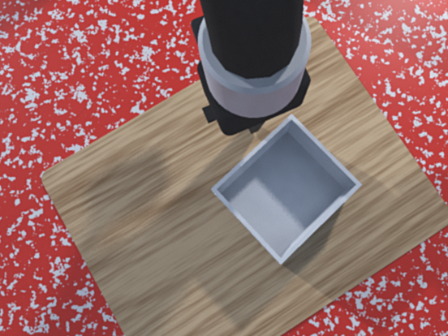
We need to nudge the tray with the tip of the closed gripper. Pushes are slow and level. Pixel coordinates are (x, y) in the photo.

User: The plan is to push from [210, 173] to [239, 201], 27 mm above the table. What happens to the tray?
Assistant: It slides, and turns counterclockwise by about 20° (seen from above).
